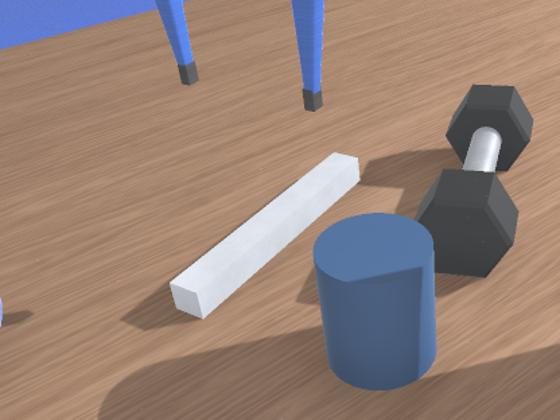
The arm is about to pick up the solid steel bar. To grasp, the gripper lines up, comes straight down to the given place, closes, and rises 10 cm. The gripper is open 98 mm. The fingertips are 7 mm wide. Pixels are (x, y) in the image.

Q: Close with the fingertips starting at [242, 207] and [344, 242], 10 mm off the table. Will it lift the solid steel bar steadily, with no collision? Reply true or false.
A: true
